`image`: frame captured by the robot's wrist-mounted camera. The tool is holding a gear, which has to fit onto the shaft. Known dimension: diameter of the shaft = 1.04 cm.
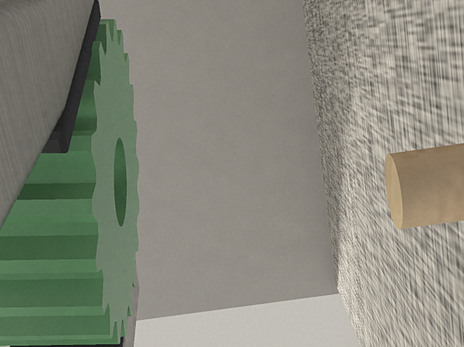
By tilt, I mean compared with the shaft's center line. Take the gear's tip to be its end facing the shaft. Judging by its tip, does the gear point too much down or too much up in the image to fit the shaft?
down

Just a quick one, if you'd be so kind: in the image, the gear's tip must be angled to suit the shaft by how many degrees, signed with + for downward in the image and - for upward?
-7°

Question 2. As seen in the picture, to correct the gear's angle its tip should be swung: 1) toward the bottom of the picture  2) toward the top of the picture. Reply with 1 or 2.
2

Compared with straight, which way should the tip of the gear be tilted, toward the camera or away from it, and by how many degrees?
Toward the camera, 3°

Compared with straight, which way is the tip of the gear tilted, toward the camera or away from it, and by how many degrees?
Away from the camera, 3°

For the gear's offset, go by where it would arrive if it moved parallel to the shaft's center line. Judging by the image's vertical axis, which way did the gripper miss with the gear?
Up

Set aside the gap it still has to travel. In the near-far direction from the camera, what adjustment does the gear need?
Move it farther from the camera.

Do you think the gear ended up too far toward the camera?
Yes
